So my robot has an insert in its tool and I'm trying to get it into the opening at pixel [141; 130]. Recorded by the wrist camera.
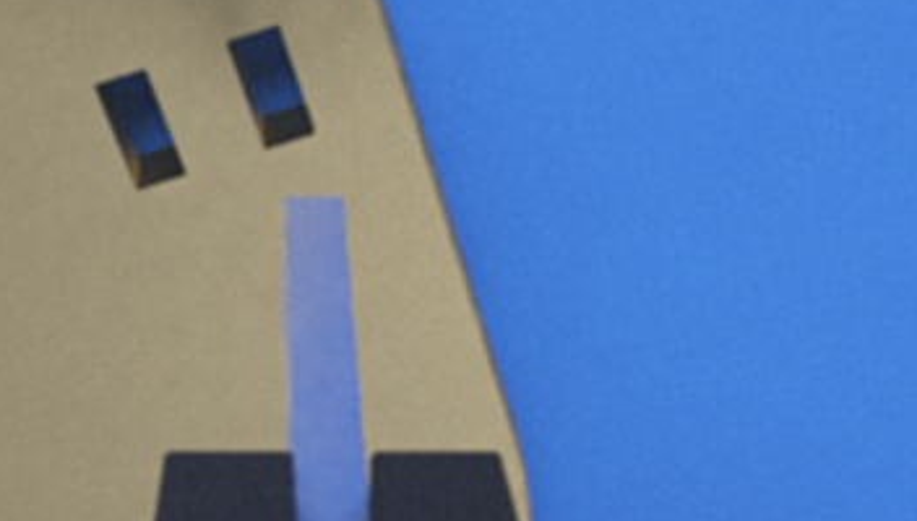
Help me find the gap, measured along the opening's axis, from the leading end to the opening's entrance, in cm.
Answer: 2.28 cm
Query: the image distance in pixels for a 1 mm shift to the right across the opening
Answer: 12.4
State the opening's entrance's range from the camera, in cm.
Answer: 17.5 cm
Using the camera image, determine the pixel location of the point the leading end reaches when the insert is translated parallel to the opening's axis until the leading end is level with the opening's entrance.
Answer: (302, 120)
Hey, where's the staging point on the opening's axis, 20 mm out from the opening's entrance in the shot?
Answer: (132, 248)
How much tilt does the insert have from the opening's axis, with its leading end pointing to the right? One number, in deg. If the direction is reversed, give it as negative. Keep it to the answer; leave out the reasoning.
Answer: 0
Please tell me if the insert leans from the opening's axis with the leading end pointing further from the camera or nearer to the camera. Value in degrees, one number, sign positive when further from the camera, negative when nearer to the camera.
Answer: -1
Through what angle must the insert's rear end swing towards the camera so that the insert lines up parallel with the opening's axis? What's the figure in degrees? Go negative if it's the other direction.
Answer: 1
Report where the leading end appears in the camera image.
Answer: (311, 255)
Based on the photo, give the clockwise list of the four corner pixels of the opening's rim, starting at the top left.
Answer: (92, 84), (145, 67), (187, 175), (136, 191)
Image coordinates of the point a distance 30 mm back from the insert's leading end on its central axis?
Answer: (325, 497)
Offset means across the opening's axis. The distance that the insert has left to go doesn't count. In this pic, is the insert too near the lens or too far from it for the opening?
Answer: Too near
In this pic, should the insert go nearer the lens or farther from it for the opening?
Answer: Farther
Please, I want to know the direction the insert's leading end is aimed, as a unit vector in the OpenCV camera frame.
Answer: [0.00, -0.62, 0.78]
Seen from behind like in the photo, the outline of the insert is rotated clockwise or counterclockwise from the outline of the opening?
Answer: clockwise
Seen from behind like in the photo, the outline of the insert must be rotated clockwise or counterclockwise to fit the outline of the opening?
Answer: counterclockwise
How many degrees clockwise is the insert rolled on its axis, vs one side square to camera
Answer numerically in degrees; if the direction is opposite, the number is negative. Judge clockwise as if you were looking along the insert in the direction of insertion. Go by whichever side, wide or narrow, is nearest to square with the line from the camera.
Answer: 4
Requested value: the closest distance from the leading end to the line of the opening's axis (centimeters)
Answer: 1.31 cm
